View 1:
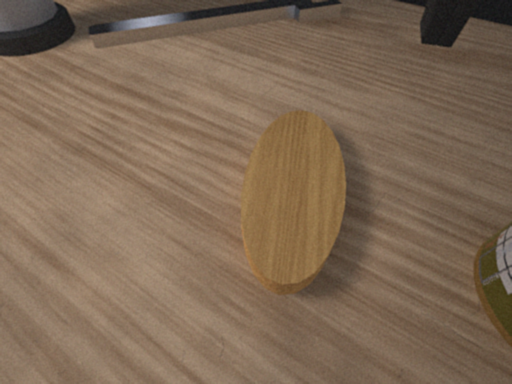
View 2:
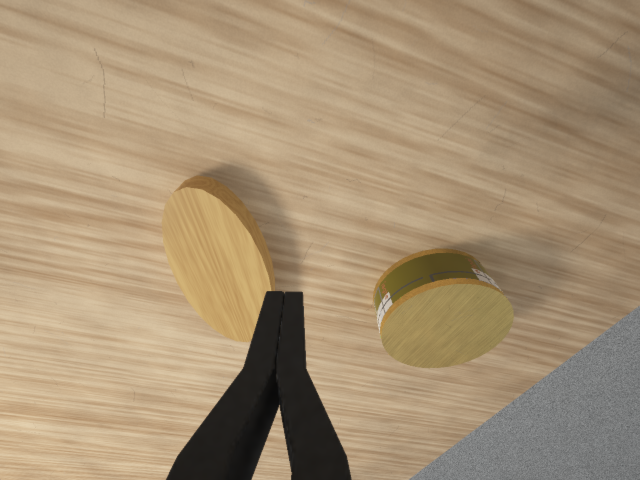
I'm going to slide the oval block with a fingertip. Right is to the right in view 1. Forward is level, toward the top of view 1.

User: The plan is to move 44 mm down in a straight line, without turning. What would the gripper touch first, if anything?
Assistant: Nothing
